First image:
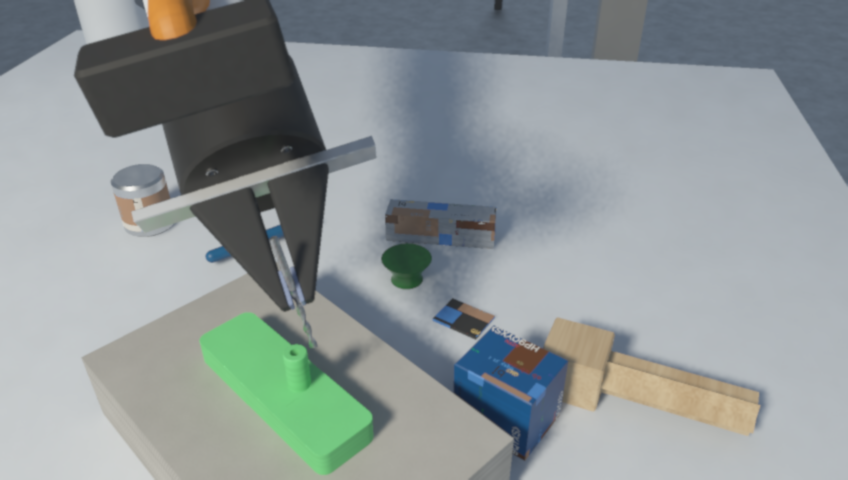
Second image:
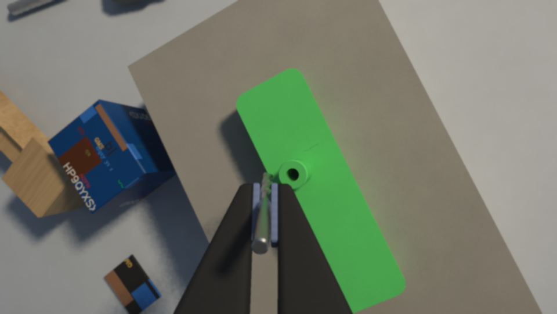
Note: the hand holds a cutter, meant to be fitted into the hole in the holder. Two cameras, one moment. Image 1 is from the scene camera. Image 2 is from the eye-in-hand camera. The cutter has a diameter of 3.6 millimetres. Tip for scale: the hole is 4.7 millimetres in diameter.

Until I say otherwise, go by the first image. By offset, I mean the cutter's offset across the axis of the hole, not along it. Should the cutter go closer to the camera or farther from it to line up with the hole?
Closer

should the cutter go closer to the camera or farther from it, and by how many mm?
closer to the camera, 0.9 mm

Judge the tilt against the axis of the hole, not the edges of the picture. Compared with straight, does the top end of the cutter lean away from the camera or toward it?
away

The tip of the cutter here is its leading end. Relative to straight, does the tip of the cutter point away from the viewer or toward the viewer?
toward

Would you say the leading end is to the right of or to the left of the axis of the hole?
right

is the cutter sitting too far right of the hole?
yes

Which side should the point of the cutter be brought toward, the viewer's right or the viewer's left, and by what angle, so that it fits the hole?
The viewer's left, 11°

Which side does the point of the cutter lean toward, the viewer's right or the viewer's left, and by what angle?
The viewer's right, 11°

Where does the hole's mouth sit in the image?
(294, 352)

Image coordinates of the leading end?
(314, 346)

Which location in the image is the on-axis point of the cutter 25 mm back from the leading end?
(297, 301)

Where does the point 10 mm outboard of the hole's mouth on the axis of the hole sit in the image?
(292, 336)

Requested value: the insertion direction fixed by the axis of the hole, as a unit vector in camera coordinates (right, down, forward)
[0.00, 0.82, 0.58]

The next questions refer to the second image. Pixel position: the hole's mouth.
(292, 174)

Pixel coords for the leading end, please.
(268, 175)

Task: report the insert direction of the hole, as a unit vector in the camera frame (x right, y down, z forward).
[0.18, -0.02, 0.98]

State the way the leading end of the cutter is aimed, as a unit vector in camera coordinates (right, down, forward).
[0.00, -0.21, 0.98]

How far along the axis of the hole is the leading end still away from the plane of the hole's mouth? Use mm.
0.6 mm

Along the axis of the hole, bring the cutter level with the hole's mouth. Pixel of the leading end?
(268, 175)

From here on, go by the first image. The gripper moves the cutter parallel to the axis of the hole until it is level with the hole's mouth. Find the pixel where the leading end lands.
(314, 347)

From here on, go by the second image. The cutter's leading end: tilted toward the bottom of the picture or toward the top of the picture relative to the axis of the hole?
up

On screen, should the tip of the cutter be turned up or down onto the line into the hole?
down
